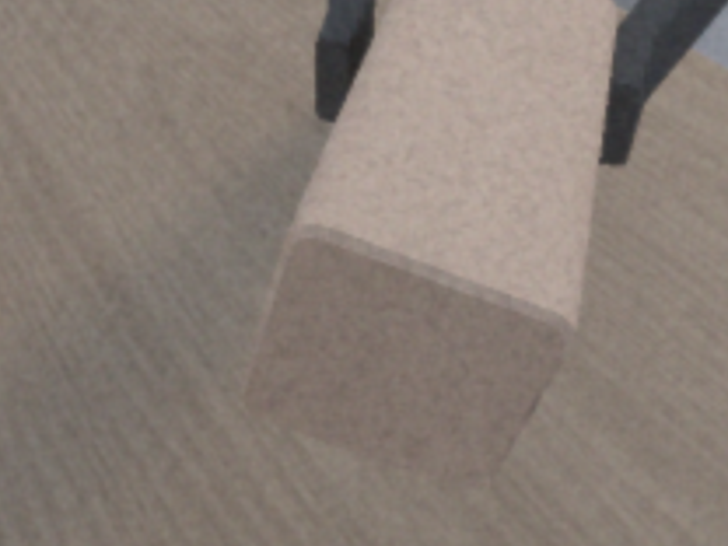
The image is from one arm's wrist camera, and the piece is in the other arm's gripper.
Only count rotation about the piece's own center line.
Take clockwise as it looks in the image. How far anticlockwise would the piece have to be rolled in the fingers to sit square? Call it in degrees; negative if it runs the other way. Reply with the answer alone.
+16
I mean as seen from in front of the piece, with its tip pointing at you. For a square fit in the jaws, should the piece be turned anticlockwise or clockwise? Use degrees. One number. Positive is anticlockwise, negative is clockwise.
+16
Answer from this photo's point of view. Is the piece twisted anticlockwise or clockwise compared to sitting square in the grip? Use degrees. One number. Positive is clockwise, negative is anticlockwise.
+16
